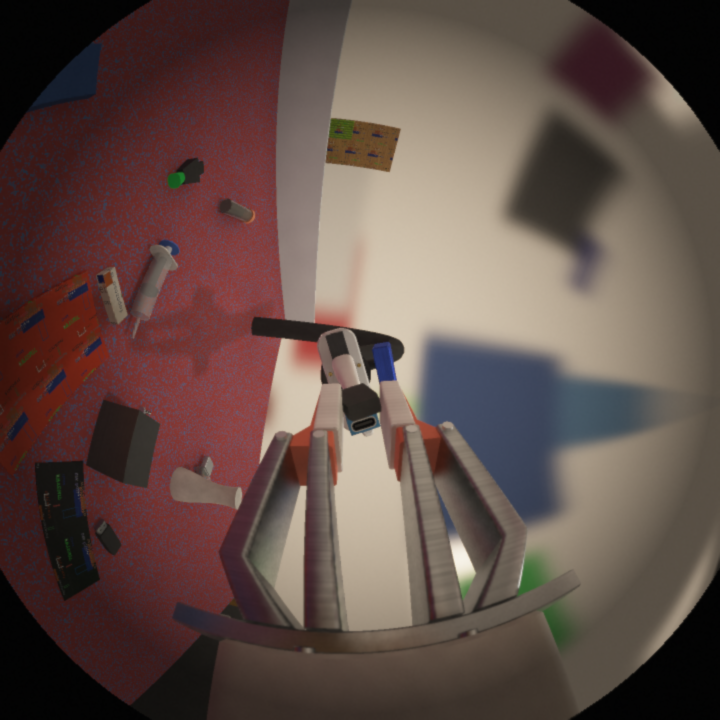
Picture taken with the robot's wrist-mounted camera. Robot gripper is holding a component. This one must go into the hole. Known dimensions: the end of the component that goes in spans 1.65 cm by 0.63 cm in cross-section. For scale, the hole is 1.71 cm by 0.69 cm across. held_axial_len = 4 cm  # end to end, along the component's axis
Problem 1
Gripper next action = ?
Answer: Swing the component's back end 6.9° to the left, pivoting on its tip. Shift the component 1 mm to the right and 28 mm further from the camera. Then slide it straight in.
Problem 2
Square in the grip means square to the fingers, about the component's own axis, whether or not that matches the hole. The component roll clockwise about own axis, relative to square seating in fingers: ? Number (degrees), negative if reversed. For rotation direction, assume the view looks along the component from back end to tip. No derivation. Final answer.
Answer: -13.1
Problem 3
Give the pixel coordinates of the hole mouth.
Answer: (363, 424)
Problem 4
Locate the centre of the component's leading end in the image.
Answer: (349, 391)
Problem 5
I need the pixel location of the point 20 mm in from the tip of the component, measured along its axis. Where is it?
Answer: (356, 399)
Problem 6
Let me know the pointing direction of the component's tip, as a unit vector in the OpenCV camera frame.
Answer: [-0.25, -0.11, 0.96]
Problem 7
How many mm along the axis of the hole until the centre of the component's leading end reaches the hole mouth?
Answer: 5 mm
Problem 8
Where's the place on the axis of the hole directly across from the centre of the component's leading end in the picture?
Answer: (364, 426)
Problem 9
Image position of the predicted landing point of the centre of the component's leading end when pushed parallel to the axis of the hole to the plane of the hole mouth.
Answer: (348, 389)
